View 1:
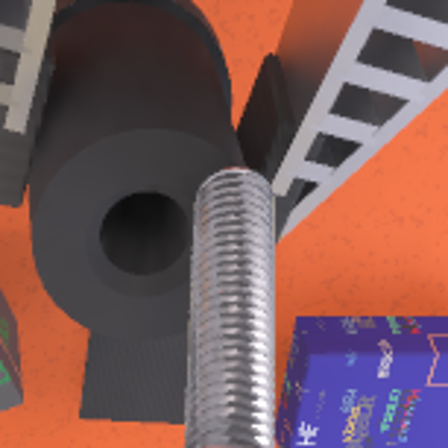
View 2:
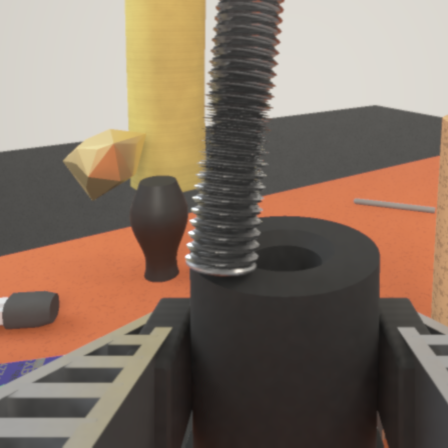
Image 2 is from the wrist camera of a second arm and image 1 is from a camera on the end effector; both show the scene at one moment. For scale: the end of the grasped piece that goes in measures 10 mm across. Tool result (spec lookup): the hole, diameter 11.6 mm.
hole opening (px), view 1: (146, 243)
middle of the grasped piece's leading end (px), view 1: (234, 200)
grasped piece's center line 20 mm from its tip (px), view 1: (232, 321)
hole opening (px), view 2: (284, 248)
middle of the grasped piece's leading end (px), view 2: (221, 266)
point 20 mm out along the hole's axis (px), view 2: (284, 121)
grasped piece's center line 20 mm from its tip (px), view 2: (237, 121)
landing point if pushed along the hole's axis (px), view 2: (221, 274)
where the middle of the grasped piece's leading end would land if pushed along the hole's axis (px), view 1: (233, 194)
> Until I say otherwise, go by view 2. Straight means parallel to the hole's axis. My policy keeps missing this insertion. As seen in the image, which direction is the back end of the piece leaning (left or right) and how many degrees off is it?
Right, 7 degrees
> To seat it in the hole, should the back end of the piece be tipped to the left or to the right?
left
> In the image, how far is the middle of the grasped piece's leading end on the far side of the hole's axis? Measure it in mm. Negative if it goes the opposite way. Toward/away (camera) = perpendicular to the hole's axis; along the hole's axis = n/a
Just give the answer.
-8
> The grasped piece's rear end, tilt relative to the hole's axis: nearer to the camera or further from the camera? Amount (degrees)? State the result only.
further, 11°
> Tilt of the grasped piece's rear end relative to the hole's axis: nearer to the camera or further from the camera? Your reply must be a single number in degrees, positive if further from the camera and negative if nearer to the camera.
11
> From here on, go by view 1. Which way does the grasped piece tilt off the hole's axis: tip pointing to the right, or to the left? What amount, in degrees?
right, 11°
